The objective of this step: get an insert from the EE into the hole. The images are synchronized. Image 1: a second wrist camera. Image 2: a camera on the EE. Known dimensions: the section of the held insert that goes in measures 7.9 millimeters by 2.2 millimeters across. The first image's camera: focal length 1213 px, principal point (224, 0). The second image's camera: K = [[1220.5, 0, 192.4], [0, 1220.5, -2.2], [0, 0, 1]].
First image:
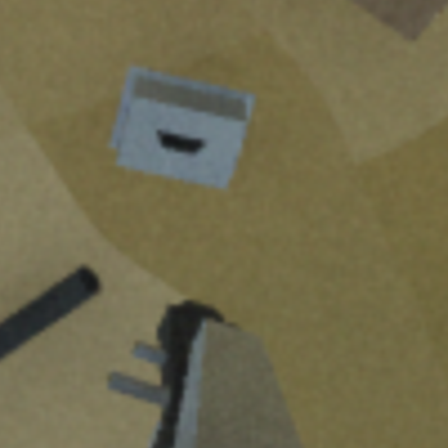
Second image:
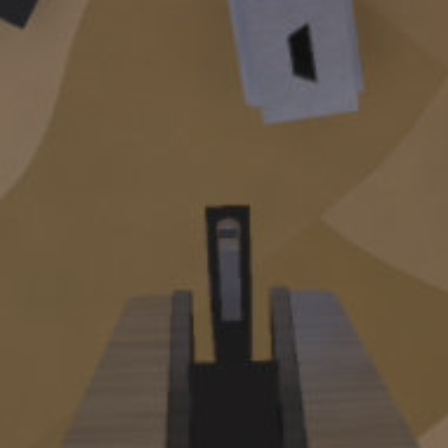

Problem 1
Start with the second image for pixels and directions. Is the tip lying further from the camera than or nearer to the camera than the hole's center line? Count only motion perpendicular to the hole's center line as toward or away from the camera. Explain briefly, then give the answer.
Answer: The second image: tip at (227, 222), hole at (301, 54)
The first image: tip at (199, 306), hole at (180, 143)
Let g be the gap along the axis, d the offset away from the second image's camera, and s the offset to the right in the second image
s ≈ -11.8 mm
In the second image it looks 18.4 mm out along the axis: 0.44 g + 0.9 d + 0.07 s = 18.4
In the first image it looks 4.7 mm across the axis (right is positive): 0.97 d + 0.23 s = 4.7
Solving: g = 28.1 mm, d = 7.6 mm
So: Further
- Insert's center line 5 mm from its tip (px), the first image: (198, 326)
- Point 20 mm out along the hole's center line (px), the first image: (176, 203)
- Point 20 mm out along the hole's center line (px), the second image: (314, 124)
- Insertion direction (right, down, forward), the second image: [0.01, -0.39, 0.92]
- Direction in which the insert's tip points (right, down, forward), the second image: [0.01, -0.39, 0.92]
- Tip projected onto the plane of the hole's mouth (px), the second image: (223, 111)
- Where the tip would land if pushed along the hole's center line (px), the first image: (202, 211)
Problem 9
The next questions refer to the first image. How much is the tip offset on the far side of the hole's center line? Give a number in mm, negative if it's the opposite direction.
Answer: 13.3
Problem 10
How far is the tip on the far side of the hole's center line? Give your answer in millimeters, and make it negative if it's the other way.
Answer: 13.3
